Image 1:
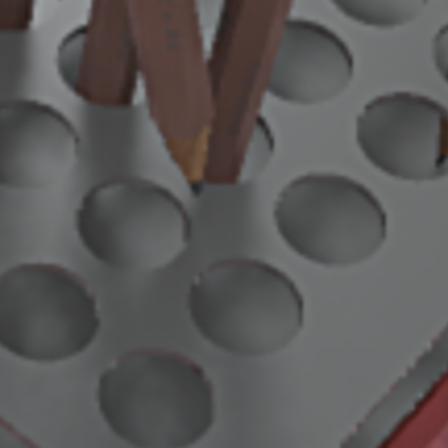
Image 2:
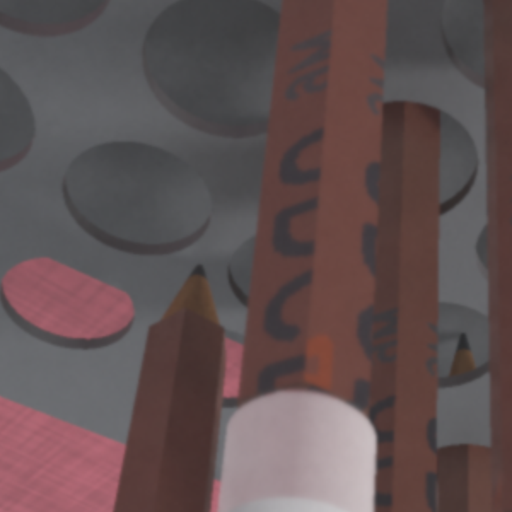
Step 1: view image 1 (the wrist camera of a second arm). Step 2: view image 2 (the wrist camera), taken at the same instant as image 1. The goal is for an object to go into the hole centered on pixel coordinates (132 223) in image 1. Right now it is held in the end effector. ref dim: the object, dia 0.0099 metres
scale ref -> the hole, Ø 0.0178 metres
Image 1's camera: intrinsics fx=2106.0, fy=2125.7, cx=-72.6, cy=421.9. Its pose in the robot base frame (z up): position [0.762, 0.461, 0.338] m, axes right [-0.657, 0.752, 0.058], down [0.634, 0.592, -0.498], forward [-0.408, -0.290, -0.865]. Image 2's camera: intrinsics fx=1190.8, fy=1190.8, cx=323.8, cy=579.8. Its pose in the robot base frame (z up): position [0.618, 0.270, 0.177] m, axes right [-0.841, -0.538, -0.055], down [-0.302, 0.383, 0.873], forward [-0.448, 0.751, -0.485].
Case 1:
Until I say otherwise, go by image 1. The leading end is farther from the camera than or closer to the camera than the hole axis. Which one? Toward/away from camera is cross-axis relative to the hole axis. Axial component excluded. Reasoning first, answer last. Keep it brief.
Image 1: leading end at (197, 193), hole at (132, 223)
Image 2: leading end at (199, 267), hole at (137, 201)
Let g be the gap along the axis, d the offset away from image 1's camera, and s the offset to the right in image 1
s ≈ 8.5 mm
In image 1 it looks 6.8 mm out along the axis: 0.59 g + 0.81 d - 0.02 s = 6.8
In image 2 it looks 6.0 mm out along the axis: 0.7 g - 0.11 d + 0.7 s = 6.0
Solving: g = 1.3 mm, d = 7.7 mm
So: farther
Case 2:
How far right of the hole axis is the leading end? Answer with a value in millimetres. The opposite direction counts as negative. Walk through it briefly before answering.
Leading end at (197, 193), hole at (132, 223)
Gap along the axis ≈ 1.2 mm
Pushed straight in, it lands at (195, 198)
Its miss has a component of 54.4 px right
Scale that way ≈ 6.39 px/mm
Offset = 54.4 / 6.39 = 8.5 mm
So: +8.5
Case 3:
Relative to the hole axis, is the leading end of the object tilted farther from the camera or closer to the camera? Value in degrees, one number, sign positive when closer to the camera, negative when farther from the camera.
+1
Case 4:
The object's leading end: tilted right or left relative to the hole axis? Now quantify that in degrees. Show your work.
Leading end at (197, 193)
30 mm back along its center line: (171, 58)
If it were straight, that would be at (231, 70)
The difference has a component of 60.9 px left
At about 6.89 px/mm, that's 60.9 / 6.89 = 8.8 mm
Its rear end leans asin(8.8 / 30) = 17° that way, so its leading end points right
So: right, 17°
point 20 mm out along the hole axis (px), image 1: (151, 144)
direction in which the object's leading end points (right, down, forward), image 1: [0.22, 0.57, 0.79]
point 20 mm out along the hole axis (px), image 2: (114, 330)
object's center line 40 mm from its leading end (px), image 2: (170, 467)
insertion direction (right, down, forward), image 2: [0.05, -0.87, 0.48]
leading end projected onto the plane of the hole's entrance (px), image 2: (200, 260)
